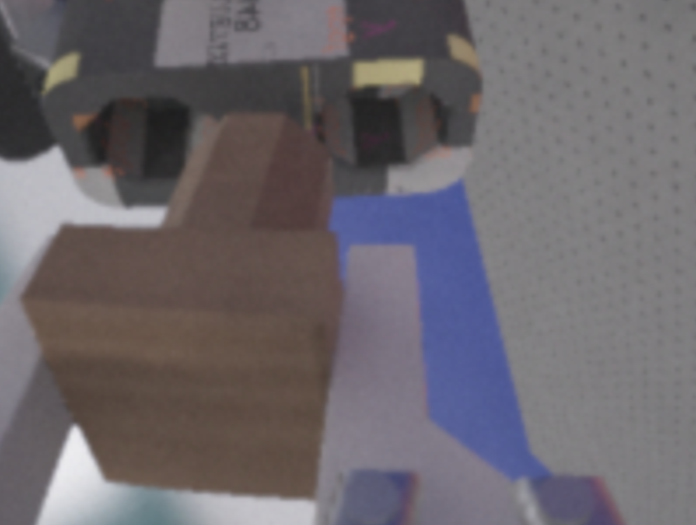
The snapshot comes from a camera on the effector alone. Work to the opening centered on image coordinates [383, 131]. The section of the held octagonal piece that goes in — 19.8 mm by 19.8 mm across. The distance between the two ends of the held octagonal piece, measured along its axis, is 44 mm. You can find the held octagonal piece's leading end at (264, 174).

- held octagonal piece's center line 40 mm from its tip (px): (199, 390)
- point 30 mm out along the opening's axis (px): (404, 306)
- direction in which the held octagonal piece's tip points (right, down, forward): [-0.01, -0.54, 0.84]
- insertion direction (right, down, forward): [-0.14, -0.79, 0.60]
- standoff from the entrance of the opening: 9.7 mm
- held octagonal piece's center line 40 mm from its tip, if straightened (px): (273, 448)
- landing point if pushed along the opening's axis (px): (264, 121)
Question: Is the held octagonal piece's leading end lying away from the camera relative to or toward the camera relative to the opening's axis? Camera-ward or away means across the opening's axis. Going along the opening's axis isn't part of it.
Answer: toward
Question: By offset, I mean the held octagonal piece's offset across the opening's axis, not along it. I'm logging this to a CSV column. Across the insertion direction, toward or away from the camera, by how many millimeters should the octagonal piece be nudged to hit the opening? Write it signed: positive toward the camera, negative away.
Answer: -4.1
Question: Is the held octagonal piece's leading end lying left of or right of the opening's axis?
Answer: left
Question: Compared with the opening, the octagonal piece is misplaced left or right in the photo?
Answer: Left
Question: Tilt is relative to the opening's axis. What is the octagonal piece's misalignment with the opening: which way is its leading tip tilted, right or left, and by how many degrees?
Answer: Right, 9 degrees
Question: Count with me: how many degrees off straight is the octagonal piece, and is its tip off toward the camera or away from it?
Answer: 20 degrees, away from the camera.
